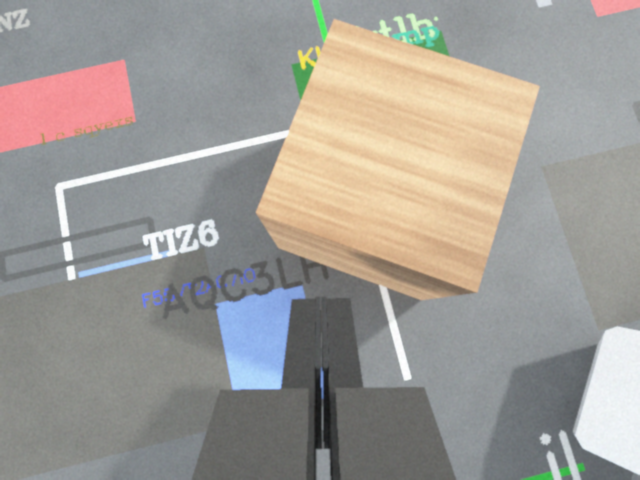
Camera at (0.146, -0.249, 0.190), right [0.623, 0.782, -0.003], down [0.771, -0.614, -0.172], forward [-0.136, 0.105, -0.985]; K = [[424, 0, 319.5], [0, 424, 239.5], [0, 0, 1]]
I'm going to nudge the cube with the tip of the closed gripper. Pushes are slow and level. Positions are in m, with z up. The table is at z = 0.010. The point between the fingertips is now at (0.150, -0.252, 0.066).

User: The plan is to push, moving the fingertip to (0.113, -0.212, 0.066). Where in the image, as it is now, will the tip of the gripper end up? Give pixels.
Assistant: (346, 152)

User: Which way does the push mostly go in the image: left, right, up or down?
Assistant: up

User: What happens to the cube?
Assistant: It slides, and turns clockwise by about 25° (seen from above).

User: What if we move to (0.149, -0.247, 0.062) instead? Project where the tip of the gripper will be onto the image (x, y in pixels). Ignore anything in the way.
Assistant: (333, 316)

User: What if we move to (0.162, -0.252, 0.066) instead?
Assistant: (347, 365)

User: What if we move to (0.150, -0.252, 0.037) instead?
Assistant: (321, 328)

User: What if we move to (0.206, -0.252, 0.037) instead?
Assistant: (424, 460)

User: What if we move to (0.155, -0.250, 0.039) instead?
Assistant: (334, 334)

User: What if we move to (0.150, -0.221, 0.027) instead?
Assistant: (384, 276)

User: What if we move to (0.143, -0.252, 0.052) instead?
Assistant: (306, 310)
